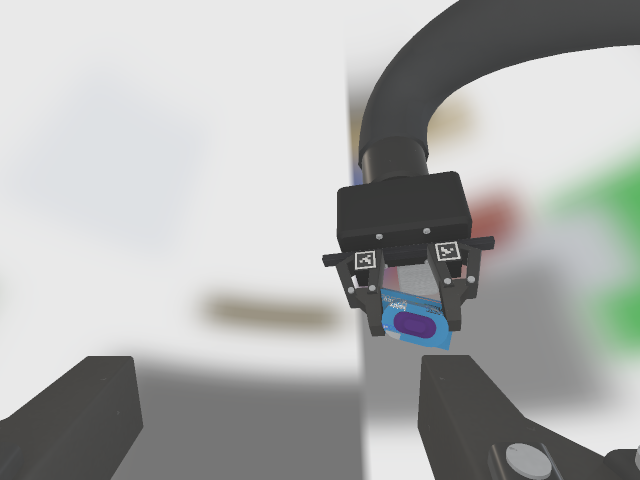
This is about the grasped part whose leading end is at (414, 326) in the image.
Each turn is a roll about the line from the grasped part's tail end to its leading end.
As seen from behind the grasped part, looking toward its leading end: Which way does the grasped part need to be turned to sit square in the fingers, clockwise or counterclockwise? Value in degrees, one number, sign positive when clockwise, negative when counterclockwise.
19

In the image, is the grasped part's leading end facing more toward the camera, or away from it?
Toward

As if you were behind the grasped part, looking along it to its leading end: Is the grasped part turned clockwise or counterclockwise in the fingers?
Counterclockwise

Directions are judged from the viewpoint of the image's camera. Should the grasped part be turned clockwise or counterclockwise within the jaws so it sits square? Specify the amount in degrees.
19 degrees counterclockwise

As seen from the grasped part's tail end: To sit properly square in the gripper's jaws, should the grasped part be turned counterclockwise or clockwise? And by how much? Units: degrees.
19 degrees clockwise
